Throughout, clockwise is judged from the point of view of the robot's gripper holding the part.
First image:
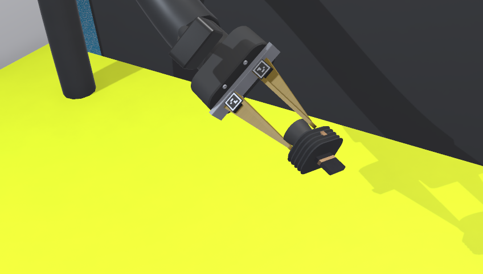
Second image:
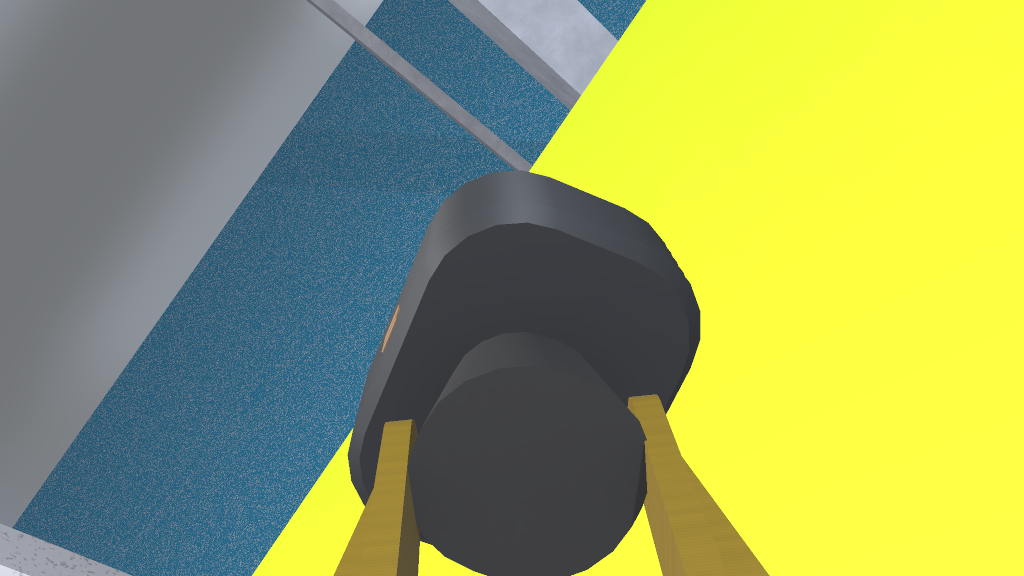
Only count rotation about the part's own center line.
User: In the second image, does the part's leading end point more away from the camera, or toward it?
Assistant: away

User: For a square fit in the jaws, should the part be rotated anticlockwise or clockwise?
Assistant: anticlockwise

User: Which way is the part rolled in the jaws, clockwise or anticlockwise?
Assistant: clockwise
